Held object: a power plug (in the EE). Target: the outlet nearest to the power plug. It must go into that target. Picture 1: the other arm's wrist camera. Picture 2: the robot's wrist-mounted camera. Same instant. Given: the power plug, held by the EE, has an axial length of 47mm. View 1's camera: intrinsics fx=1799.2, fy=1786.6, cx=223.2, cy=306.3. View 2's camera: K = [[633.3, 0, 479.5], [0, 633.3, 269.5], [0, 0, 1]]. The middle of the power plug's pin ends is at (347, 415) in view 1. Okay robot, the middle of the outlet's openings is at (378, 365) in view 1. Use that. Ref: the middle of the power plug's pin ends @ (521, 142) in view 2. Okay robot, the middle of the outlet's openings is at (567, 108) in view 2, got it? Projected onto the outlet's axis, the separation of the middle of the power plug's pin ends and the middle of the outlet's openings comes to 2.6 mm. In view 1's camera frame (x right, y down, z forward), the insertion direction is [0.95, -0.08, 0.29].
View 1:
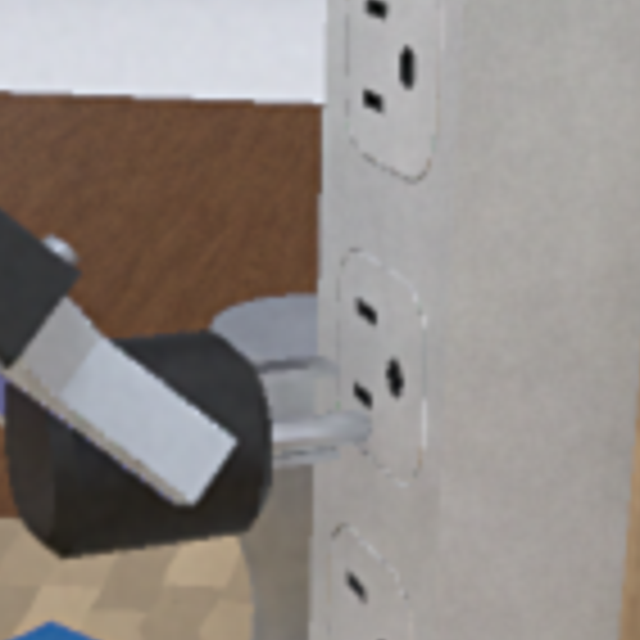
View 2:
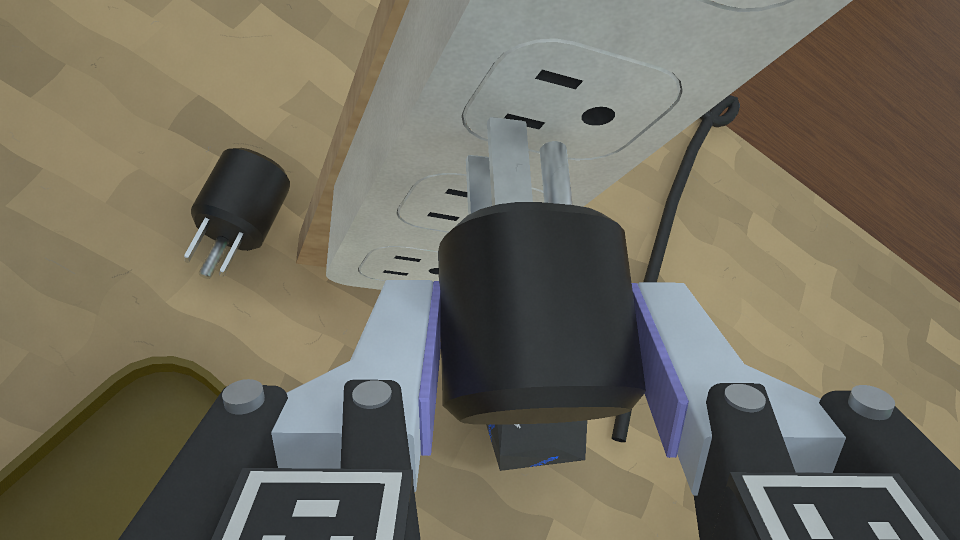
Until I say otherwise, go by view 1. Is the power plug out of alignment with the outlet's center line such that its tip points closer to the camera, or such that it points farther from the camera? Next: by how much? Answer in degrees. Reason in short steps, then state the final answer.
If it were straight, the power plug would be seen about 69° from end-on
It's seen about 66° from end-on
Its tail end leans 69 - 66 = 3° closer to the camera, so its tip points farther from the camera
So: Farther, 3 degrees
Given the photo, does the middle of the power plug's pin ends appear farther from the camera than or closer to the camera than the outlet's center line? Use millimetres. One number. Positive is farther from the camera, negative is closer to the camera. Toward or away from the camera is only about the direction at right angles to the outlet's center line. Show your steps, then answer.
View 1: tip at (347, 415), outlet at (378, 365)
View 2: tip at (521, 142), outlet at (567, 108)
Let g be the gap along the axis, d the offset away from view 1's camera, and s the offset downward in view 1
s ≈ 6.7 mm
In view 1 it looks 5.1 mm out along the axis: 0.93 g + 0.37 d - 0.01 s = 5.1
In view 2 it looks -8.2 mm across the axis (right is positive): -0.98 d - 0.17 s = -8.2
Solving: g = 2.7 mm, d = 7.2 mm
So: +7.2
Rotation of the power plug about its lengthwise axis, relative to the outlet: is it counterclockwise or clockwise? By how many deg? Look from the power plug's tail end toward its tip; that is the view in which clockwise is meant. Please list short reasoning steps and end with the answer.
Across its tip, its midline runs from (347, 367) to (347, 463)
Matched to the outlet, that would run from (349, 369) to (345, 461)
So it's rolled about 5° counterclockwise
So: Counterclockwise, 5 degrees
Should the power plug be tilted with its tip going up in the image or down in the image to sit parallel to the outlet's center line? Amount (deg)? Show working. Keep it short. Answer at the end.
Tip at (347, 415)
30 mm back along its center line: (148, 439)
If it were straight, that would be at (144, 436)
The difference has a component of 3.2 px down in the image
At about 7.24 px/mm, that's 3.2 / 7.24 = 0.4 mm
Its tail end leans asin(0.4 / 30) = 1° that way, so its tip points up in the image
So: Down, 1 degree
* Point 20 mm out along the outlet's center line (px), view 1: (242, 378)
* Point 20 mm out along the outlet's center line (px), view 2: (572, 218)
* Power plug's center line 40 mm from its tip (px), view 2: (540, 369)
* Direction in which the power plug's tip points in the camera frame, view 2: [-0.05, -0.95, 0.32]
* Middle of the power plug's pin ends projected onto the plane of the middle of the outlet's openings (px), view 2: (521, 129)
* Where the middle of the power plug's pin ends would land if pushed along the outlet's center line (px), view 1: (364, 414)
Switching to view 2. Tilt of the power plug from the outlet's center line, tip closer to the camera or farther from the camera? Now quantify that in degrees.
Closer, 1 degree
